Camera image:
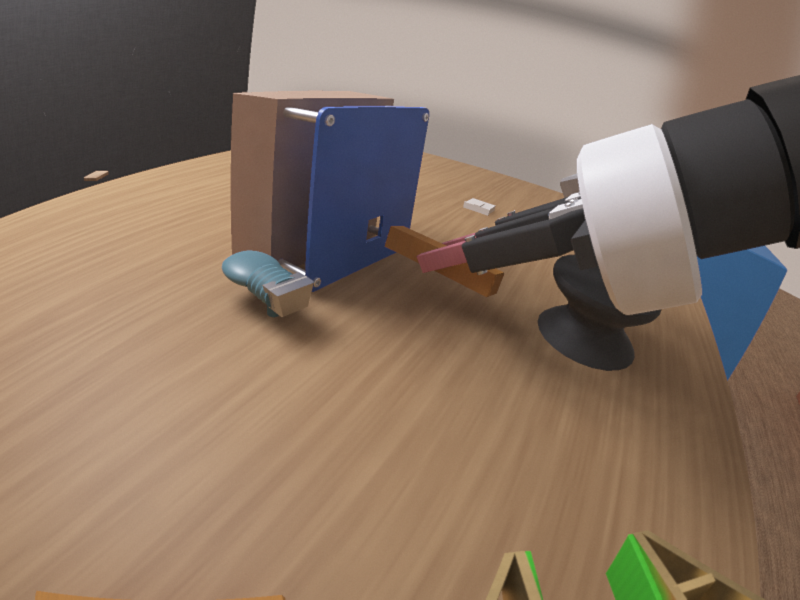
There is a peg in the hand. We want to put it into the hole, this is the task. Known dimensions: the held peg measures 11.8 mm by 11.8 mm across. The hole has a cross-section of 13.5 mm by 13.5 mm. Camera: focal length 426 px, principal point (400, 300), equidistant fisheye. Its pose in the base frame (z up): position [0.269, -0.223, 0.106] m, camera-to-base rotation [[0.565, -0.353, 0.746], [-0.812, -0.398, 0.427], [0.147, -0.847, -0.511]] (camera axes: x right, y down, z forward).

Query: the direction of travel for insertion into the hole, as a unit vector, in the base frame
[0.00, 1.00, 0.00]

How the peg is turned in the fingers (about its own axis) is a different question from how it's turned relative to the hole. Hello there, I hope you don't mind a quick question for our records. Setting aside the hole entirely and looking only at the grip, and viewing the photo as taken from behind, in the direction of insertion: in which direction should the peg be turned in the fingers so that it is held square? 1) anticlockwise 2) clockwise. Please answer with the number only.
1

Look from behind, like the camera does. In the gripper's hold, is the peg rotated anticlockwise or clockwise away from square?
It's rotated clockwise by 13 degrees.

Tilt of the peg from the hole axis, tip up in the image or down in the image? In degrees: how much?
Up, 2 deg

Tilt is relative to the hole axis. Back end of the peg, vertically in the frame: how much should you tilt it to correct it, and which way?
2°, up

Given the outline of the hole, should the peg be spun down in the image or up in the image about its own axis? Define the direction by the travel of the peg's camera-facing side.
Down

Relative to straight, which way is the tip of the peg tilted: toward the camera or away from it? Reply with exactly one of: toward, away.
away

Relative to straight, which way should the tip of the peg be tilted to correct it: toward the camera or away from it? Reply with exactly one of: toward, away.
toward

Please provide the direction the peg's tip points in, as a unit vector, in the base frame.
[0.05, 1.00, 0.02]

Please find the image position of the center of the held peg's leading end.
(393, 235)

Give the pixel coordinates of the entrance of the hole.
(374, 228)

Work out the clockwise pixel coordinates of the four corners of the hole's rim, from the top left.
(368, 220), (383, 215), (380, 236), (366, 242)

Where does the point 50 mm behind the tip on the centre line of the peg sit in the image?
(471, 272)

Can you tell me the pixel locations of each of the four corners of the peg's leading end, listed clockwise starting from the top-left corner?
(390, 226), (401, 226), (395, 244), (384, 245)

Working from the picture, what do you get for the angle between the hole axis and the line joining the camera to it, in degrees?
58 deg

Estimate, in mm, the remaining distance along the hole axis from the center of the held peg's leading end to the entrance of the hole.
12.3 mm

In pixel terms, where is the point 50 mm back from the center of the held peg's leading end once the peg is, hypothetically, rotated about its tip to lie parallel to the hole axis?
(474, 269)

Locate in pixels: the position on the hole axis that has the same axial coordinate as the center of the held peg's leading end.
(392, 236)

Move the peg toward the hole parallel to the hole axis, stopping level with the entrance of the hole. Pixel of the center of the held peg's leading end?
(375, 228)
